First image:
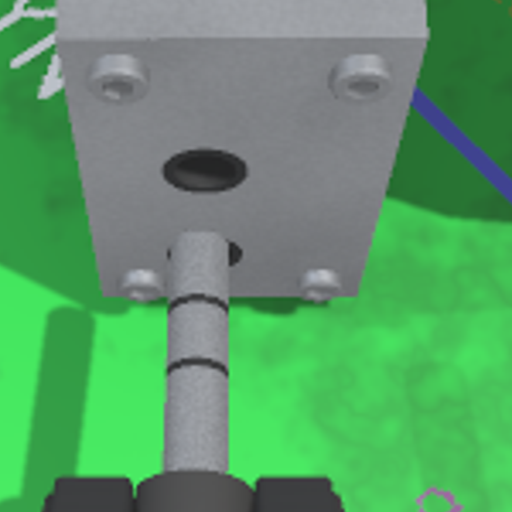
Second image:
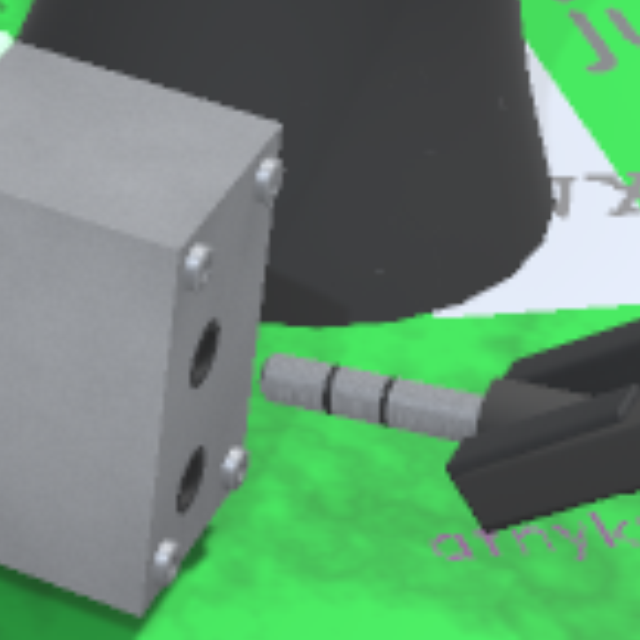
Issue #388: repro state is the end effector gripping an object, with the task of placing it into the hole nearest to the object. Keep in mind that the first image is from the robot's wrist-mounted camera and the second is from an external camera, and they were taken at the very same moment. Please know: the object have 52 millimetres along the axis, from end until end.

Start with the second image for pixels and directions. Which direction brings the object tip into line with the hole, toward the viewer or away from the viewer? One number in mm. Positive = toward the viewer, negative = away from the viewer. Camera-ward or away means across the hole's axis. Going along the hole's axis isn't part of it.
-0.6
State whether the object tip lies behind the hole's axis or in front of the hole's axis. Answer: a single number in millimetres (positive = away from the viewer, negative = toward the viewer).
-0.6
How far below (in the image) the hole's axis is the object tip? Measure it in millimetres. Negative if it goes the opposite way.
+0.1
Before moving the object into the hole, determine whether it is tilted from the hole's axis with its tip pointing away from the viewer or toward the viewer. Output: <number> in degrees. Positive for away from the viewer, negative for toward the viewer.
+6
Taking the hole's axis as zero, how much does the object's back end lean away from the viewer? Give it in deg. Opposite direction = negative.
-6
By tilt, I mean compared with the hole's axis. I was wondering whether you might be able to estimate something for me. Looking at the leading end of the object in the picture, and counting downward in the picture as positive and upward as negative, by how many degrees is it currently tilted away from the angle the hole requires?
+7°
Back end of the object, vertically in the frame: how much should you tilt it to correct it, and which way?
7°, down
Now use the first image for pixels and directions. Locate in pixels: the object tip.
(200, 240)
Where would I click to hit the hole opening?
(205, 171)
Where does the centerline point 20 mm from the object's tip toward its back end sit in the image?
(196, 403)
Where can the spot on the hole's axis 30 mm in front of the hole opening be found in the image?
(205, 429)
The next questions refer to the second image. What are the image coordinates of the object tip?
(266, 375)
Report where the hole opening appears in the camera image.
(204, 353)
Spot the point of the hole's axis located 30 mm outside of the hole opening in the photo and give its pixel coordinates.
(426, 429)
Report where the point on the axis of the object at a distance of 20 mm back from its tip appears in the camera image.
(414, 407)
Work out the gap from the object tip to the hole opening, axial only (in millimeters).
8.6
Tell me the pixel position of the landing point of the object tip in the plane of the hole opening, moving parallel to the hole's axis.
(203, 354)
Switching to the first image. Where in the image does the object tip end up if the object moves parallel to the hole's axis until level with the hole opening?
(200, 170)
